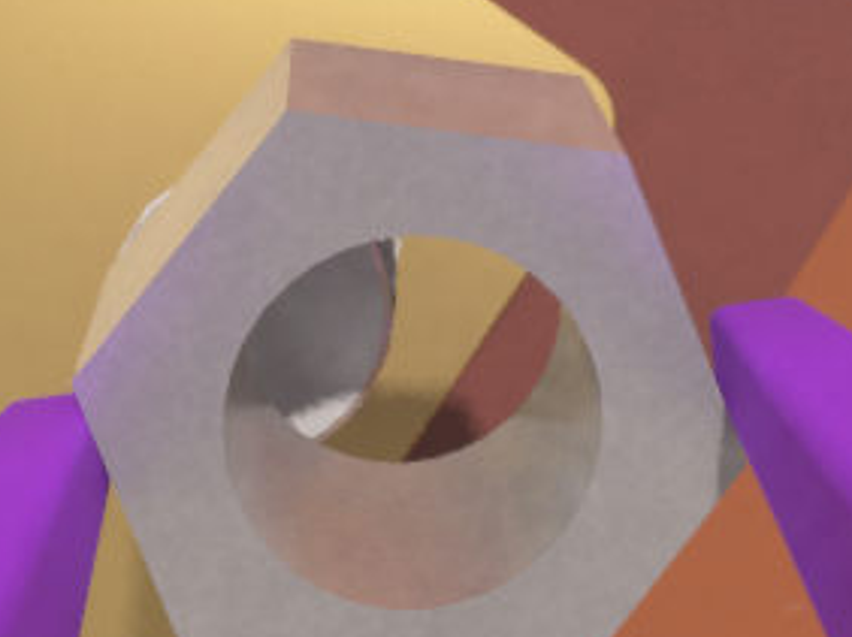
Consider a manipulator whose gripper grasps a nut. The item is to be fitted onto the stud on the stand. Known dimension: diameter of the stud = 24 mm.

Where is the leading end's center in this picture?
(400,304)
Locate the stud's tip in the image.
(249,313)
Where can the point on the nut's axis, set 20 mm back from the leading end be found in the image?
(413,420)
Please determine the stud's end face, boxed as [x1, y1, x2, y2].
[114, 174, 383, 455]
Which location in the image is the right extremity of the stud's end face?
(383,313)
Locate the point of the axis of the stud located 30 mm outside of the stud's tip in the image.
(207,388)
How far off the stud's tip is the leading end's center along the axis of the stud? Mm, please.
Hard to tell from nearly end-on: probably 4 to 20 mm. A look from the side would settle it.
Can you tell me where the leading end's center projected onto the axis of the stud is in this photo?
(238,332)
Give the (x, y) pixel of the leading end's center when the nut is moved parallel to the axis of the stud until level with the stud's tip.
(401,286)
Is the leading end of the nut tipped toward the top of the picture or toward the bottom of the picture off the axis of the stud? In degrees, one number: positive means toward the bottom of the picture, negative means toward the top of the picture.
-12.6
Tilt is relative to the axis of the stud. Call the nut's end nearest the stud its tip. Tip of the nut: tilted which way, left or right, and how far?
2.8° to the left
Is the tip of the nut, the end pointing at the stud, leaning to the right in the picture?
No
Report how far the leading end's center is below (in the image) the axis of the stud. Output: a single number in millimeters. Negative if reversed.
-2.0
